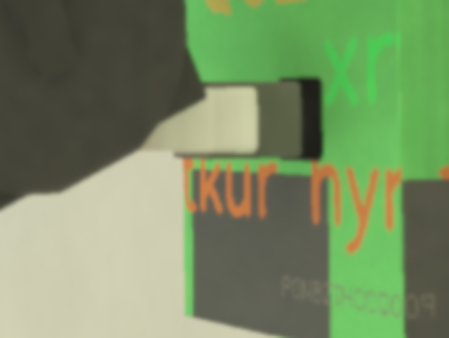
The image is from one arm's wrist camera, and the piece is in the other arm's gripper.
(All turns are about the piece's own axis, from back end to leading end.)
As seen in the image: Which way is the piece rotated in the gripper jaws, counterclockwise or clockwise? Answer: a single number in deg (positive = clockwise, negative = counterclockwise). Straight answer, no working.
-5
